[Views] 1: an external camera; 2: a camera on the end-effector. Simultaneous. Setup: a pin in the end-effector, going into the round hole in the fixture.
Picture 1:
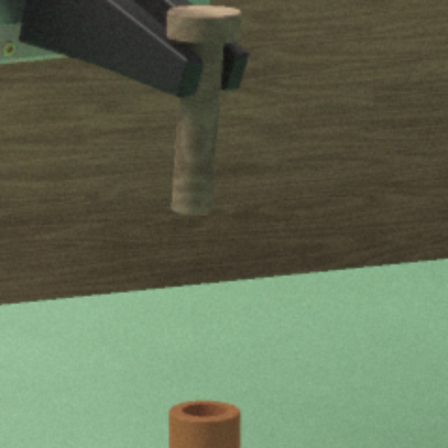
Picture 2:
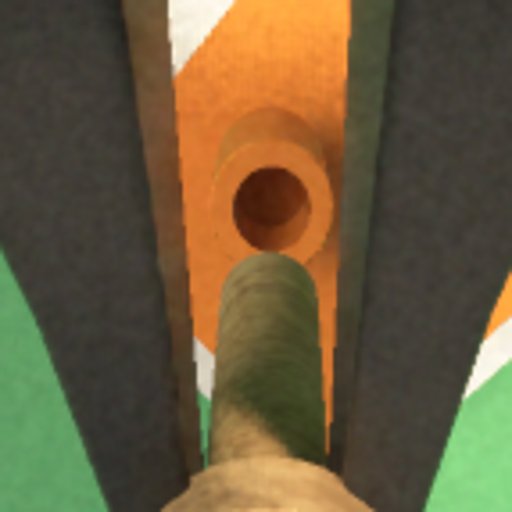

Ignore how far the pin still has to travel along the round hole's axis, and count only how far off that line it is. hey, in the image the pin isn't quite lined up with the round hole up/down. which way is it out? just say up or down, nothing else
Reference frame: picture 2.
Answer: up
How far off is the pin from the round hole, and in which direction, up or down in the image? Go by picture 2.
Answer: 3.3 mm up
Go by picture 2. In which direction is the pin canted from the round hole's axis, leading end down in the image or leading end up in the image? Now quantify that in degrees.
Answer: 7° up
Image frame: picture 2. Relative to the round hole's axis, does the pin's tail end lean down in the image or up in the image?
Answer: Down
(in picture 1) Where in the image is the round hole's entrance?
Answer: [204, 410]
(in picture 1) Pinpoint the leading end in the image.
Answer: [191, 211]
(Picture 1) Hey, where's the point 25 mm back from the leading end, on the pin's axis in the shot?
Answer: [197, 129]
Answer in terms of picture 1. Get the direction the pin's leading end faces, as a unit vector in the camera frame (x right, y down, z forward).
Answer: [0.01, 0.94, 0.33]
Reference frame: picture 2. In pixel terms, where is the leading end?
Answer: [269, 299]
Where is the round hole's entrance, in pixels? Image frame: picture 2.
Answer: [271, 210]
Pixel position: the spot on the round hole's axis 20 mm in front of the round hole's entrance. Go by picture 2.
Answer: [273, 240]
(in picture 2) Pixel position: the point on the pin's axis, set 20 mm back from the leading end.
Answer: [268, 380]
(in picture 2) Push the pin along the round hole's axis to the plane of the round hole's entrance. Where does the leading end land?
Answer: [265, 189]
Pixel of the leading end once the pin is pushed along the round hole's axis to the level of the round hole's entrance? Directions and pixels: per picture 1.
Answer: [194, 408]
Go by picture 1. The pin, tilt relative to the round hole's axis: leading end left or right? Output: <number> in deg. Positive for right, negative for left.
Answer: -4
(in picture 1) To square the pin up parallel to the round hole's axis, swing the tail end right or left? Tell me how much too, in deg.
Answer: 4° left
